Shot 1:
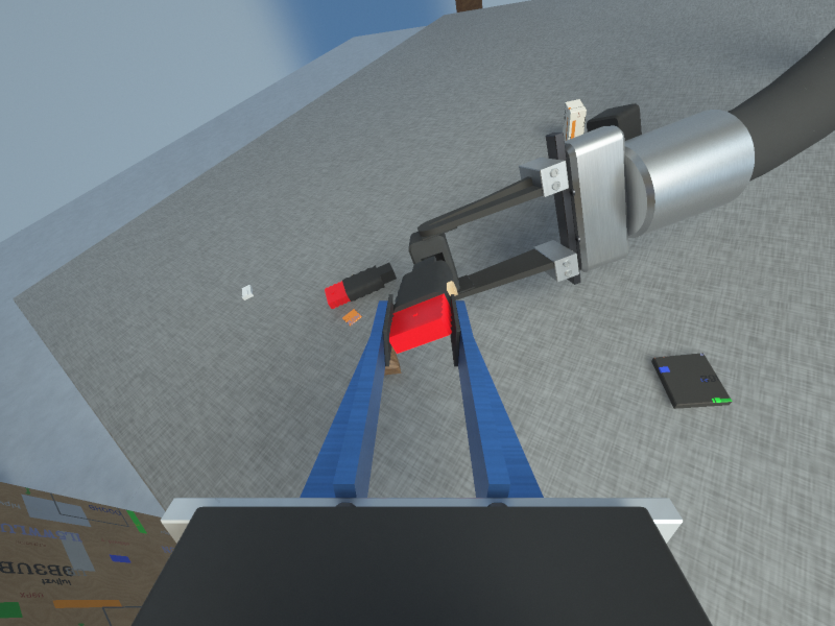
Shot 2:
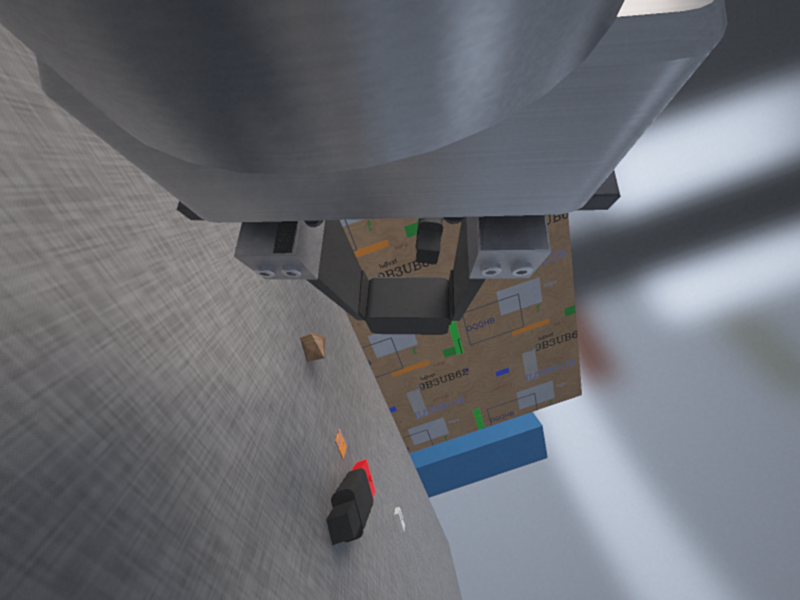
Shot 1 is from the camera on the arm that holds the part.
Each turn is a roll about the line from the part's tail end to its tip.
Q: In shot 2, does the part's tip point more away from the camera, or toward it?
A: Toward
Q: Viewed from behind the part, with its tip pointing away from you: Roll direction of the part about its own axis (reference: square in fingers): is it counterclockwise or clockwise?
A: Counterclockwise
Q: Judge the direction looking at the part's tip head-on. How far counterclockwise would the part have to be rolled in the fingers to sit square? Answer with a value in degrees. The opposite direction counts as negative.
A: 25.5
